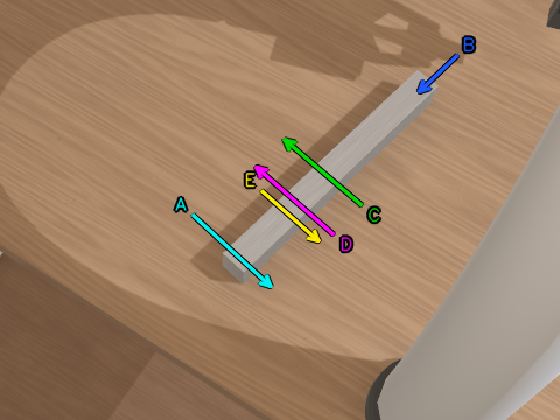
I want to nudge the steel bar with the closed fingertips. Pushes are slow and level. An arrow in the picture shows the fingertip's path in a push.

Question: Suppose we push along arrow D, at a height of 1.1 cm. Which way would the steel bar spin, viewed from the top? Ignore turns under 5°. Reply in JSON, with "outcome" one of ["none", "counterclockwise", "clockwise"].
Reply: {"outcome": "clockwise"}
